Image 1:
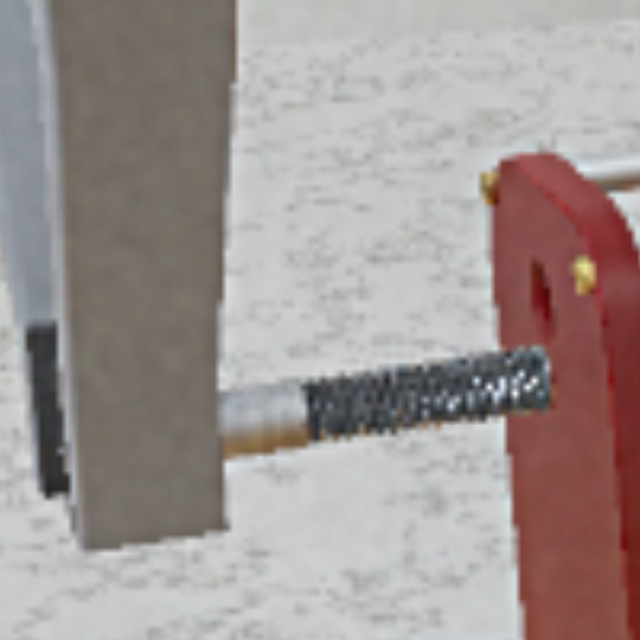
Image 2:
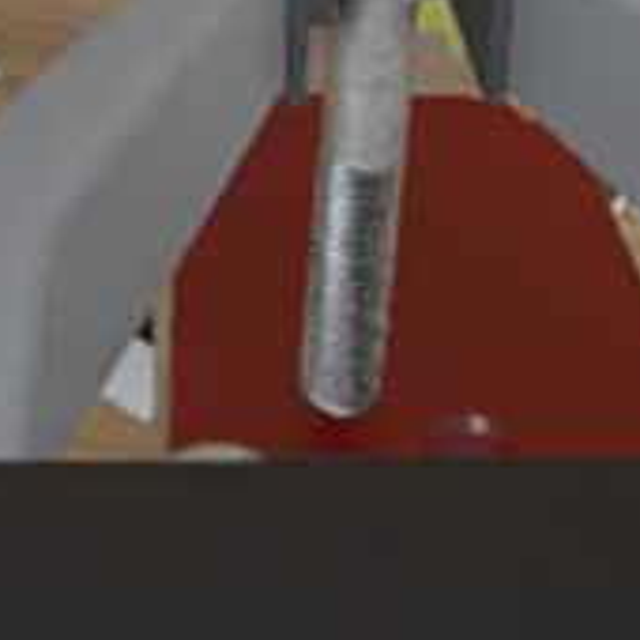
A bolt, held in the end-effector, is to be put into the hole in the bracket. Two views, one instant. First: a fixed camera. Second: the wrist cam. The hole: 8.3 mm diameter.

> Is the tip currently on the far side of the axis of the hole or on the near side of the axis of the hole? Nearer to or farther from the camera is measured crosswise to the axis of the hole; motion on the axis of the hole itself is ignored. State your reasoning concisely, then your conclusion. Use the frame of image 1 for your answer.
Image 1: tip at (546, 377), hole at (541, 302)
Image 2: tip at (339, 387), hole at (474, 454)
Let g be the gap along the axis, d the offset away from image 1's camera, and s the offset downward in image 1
s ≈ 8.5 mm
In image 1 it looks 0.7 mm out along the axis: 0.98 g + 0.22 d = 0.7
In image 2 it looks -13.7 mm across the axis (right is positive): 0.85 d - 0.52 s = -13.7
Solving: g = 3.2 mm, d = -10.9 mm
Answer: Near side
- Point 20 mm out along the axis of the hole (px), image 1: (369, 326)
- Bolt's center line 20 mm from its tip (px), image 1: (370, 403)
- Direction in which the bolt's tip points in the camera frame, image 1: [0.95, -0.15, 0.29]
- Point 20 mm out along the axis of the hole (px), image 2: (492, 284)
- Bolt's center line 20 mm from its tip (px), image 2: (355, 217)
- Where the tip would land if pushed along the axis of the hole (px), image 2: (338, 412)
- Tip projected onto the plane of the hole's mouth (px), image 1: (573, 373)
